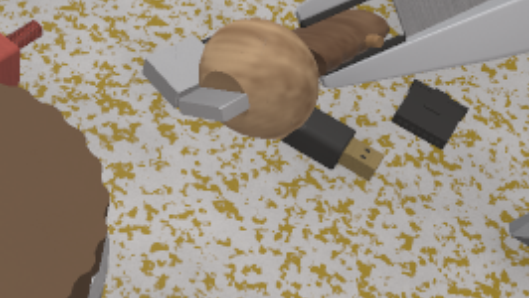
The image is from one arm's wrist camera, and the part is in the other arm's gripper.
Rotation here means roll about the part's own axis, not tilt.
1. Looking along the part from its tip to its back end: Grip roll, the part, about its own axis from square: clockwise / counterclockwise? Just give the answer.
Clockwise

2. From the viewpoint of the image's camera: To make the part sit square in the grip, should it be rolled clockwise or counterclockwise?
Counterclockwise
